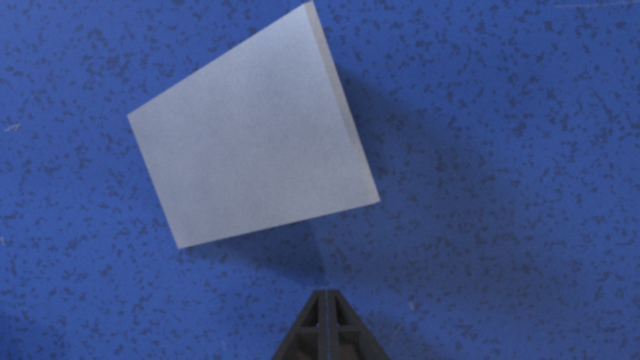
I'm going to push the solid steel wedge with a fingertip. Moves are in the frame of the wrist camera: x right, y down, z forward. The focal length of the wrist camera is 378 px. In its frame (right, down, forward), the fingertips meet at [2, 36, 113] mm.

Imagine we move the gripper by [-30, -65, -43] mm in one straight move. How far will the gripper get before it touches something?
About 28 mm

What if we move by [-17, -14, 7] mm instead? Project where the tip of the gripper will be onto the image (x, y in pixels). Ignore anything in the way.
[274, 250]

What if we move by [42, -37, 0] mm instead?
[467, 177]
